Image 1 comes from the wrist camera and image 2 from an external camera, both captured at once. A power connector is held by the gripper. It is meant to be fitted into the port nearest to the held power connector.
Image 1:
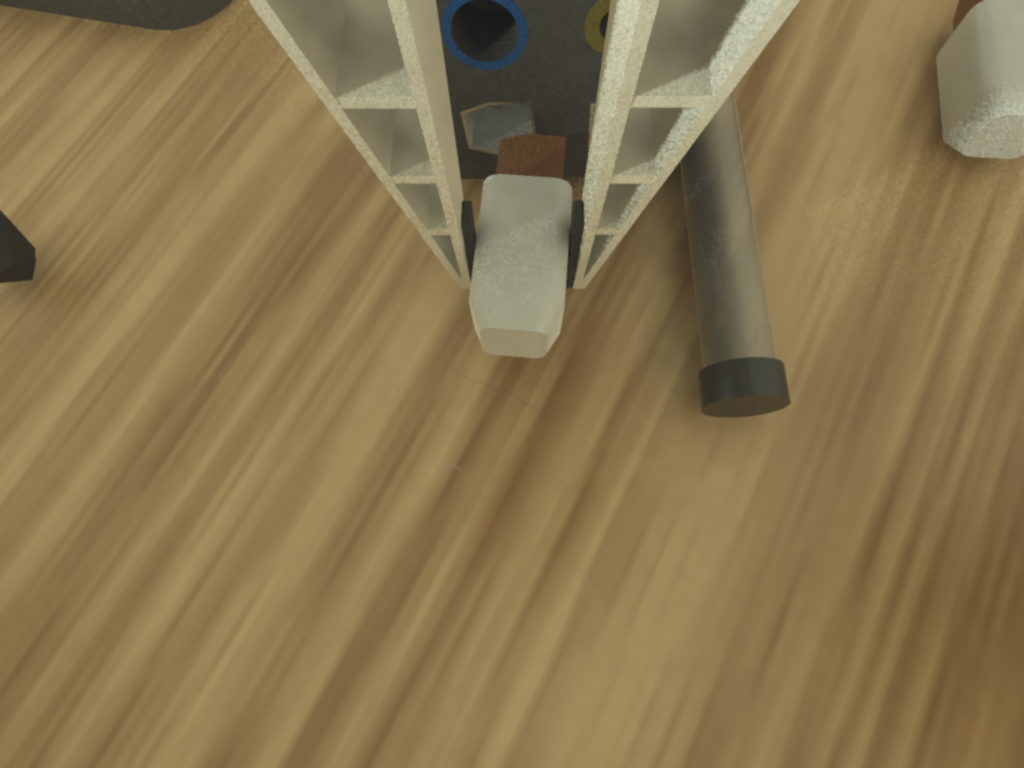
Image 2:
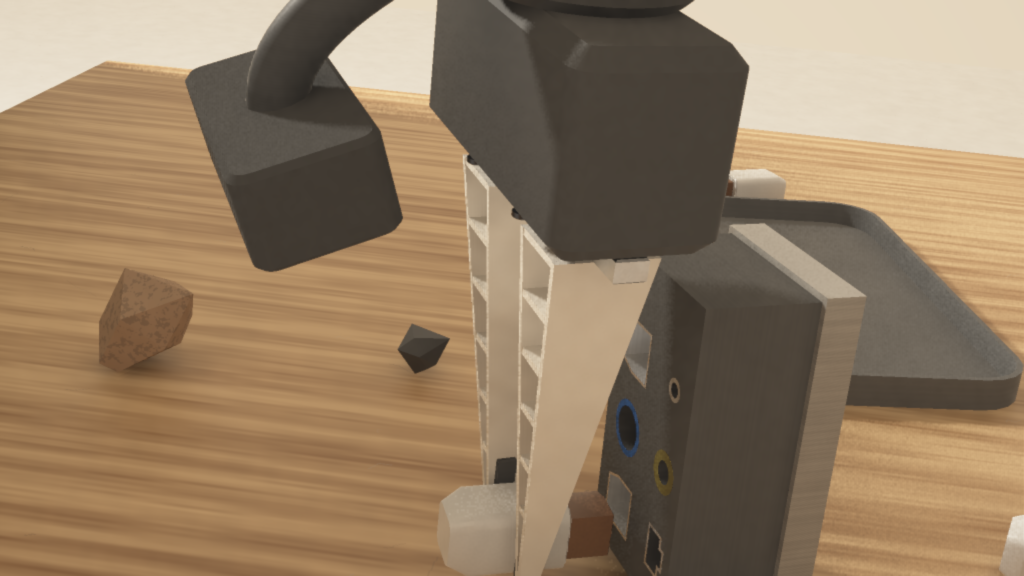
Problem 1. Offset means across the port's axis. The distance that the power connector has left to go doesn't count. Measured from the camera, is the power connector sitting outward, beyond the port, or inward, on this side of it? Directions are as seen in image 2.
Inward
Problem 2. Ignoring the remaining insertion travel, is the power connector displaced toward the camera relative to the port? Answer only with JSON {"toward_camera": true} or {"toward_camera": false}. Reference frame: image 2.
{"toward_camera": true}
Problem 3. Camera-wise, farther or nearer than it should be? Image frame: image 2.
Nearer
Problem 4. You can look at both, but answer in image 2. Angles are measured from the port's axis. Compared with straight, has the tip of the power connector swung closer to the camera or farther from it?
closer
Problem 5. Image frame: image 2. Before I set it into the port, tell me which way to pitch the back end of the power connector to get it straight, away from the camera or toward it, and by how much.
Toward the camera by 2°
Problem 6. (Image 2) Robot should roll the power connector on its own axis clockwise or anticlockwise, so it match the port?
anticlockwise
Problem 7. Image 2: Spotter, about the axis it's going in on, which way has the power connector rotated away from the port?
Clockwise
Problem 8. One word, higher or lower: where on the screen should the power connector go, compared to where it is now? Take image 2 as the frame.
higher
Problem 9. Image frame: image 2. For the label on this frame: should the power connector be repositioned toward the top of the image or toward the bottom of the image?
Top
